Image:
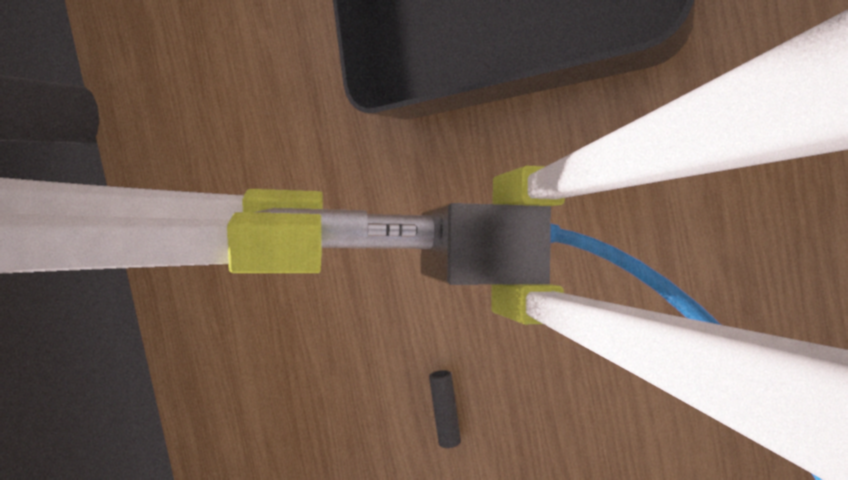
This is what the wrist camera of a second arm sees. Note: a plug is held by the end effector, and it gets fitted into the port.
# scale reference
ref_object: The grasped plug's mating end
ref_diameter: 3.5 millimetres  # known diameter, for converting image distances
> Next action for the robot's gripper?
It's lined up and straight, so slide it straight in.
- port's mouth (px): (441, 231)
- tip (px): (416, 230)
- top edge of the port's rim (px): (441, 223)
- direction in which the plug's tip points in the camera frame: [0.98, 0.02, 0.21]
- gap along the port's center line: 7.0 mm
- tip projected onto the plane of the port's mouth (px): (441, 230)
